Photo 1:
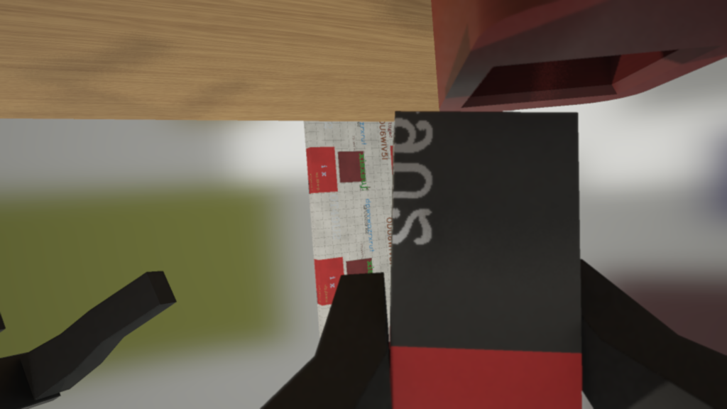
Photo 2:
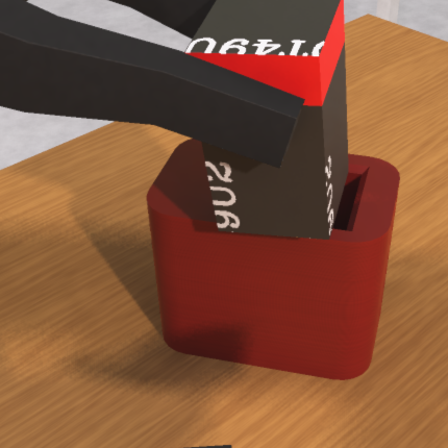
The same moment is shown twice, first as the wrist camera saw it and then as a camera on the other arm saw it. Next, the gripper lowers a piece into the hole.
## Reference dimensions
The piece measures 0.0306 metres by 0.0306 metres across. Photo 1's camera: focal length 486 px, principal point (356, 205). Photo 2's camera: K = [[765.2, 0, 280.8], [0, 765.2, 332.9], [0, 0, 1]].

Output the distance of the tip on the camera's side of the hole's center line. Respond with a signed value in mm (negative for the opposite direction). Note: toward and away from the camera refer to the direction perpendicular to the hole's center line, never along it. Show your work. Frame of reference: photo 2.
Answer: Photo 2: tip at (285, 200), hole at (302, 189)
Photo 1: tip at (470, 131), hole at (565, 82)
Let g be the gap along the axis, d the offset away from photo 2's camera, and s the offset to the right in photo 2
s ≈ -4.8 mm
In photo 2 it looks -3.3 mm out along the axis: 0.84 g + 0.54 d + 0.01 s = -3.3
In photo 1 it looks -18.1 mm across the axis (right is positive): 0.99 d - 0.16 s = -18.1
Solving: g = 8.4 mm, d = -19.1 mm
So: 19.1

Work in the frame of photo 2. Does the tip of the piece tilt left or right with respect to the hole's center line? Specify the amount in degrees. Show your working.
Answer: Tip at (285, 200)
50 mm back along its center line: (267, 27)
If it were straight, that would be at (290, 20)
The difference has a component of 22.5 px left
At about 4.28 px/mm, that's 22.5 / 4.28 = 5.3 mm
Its rear end leans asin(5.3 / 50) = 6° that way, so its tip points right
So: Right, 6°

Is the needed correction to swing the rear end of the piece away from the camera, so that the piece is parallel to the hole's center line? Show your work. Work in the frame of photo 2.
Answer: Tip at (285, 200)
50 mm back along its center line: (267, 27)
If it were straight, that would be at (290, 20)
The difference has a component of 6.2 px toward the camera
At about 1.68 px/mm, that's 6.2 / 1.68 = 3.7 mm
Its rear end leans asin(3.7 / 50) = 4° that way, so its tip points away from the camera
So: Yes

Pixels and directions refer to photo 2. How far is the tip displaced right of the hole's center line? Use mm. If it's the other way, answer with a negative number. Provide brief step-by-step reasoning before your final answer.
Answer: Tip at (285, 200), hole at (302, 189)
Gap along the axis ≈ 8.3 mm
Pushed straight in, it lands at (284, 224)
Its miss has a component of 16.1 px left
Scale that way ≈ 3.37 px/mm
Offset = 16.1 / 3.37 = 4.8 mm
So: -4.8

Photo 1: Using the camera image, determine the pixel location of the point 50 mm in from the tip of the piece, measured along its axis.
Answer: (468, 388)

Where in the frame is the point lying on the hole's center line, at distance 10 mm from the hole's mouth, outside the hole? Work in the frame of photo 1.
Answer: (569, 132)

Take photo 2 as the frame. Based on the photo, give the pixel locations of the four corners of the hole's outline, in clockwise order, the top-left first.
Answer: (263, 155), (362, 168), (346, 226), (237, 210)

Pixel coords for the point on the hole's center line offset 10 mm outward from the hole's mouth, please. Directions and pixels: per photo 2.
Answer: (303, 160)

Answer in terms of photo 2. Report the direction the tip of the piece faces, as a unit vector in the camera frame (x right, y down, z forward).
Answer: [0.09, 0.68, 0.73]

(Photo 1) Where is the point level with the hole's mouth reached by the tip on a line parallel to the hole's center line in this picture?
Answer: (467, 90)
